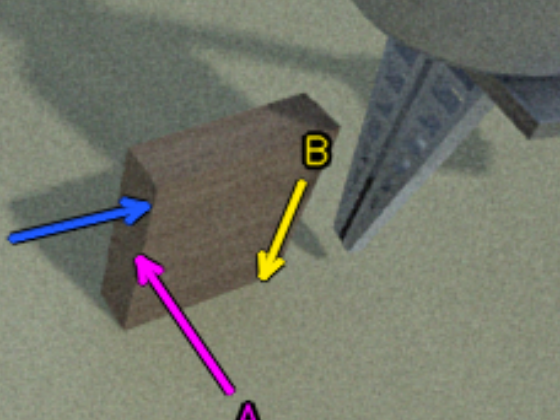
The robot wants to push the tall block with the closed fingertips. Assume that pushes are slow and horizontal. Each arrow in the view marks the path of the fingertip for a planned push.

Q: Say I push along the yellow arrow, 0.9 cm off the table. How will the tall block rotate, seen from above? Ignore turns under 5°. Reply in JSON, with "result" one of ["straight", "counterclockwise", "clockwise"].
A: {"result": "clockwise"}

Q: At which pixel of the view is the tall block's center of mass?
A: (209, 217)

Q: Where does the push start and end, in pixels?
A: From (301, 183) to (263, 276)
